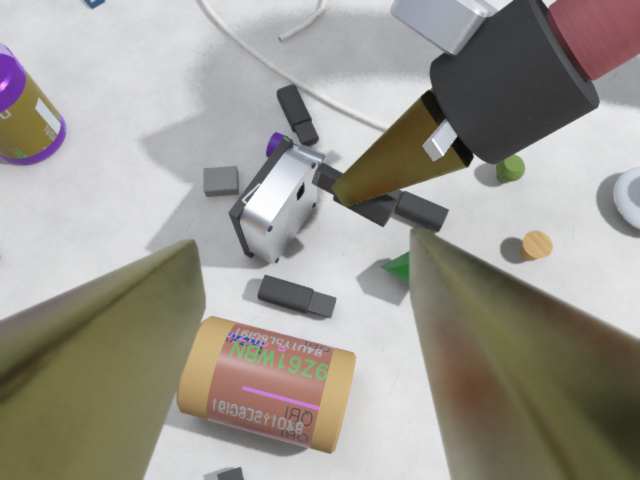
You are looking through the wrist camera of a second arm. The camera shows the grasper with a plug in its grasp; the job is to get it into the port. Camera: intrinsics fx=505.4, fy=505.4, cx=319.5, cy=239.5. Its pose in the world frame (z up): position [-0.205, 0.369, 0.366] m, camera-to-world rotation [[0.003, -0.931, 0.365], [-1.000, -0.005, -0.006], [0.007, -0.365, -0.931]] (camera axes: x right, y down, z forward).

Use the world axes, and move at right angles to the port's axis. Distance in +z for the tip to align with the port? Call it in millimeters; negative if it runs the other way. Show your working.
Move down in the image ≈ 15.5 mm, along [-0.79, 0.47, -0.40]
Move away from the camera ≈ 9.3 mm, along [0.35, -0.21, -0.91]
z: 15.5 × -0.4 + 9.3 × -0.91 = -14.7 mm
Final answer: -14.7

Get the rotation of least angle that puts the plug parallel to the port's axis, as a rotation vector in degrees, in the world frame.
[0, 0, 0]

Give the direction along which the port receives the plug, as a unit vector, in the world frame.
[0.51, 0.86, 0.00]

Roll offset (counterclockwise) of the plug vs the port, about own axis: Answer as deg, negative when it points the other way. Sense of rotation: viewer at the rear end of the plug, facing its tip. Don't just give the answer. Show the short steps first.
Across its tip, its midline runs from (312, 183) to (319, 164)
Matched to the port, that would run from (316, 179) to (316, 168)
So it's rolled about 35° clockwise
Final answer: -35

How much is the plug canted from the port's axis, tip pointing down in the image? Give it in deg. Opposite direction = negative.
0
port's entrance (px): (300, 192)
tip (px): (316, 174)
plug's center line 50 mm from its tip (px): (383, 210)
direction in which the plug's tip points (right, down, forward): [-0.86, -0.48, 0.18]
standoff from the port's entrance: 6.1 mm
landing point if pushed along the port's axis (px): (308, 169)
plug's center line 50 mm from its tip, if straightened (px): (383, 210)
